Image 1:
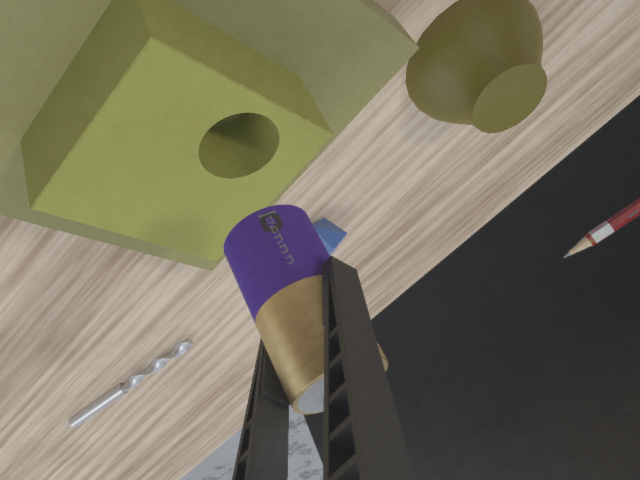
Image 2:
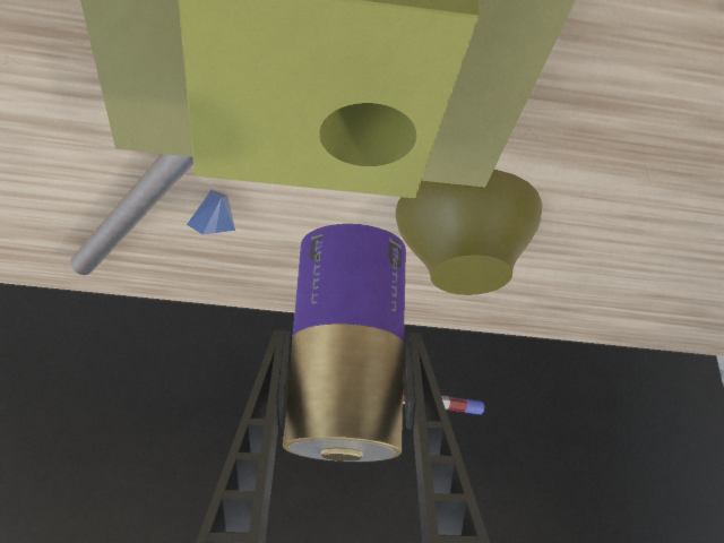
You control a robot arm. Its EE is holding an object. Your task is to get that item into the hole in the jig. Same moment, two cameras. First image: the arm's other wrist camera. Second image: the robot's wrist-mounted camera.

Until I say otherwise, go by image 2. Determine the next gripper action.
Tilt the object's tail end 5° closer to the camera, pivoting on its tip. Shift the object 3 mm right and 2 mm farther from the camera. Then push it straight in.
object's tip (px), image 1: (266, 235)
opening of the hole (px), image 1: (239, 146)
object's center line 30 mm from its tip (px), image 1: (308, 320)
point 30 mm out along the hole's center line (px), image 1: (269, 213)
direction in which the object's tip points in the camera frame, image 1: [-0.41, -0.75, 0.52]
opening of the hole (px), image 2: (367, 136)
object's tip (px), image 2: (353, 247)
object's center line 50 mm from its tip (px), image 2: (341, 451)
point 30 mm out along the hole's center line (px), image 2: (365, 229)
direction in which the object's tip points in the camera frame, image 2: [0.05, -0.91, 0.41]
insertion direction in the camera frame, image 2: [0.03, -0.87, 0.49]
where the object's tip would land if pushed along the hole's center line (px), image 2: (357, 132)
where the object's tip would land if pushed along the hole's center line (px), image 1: (230, 152)
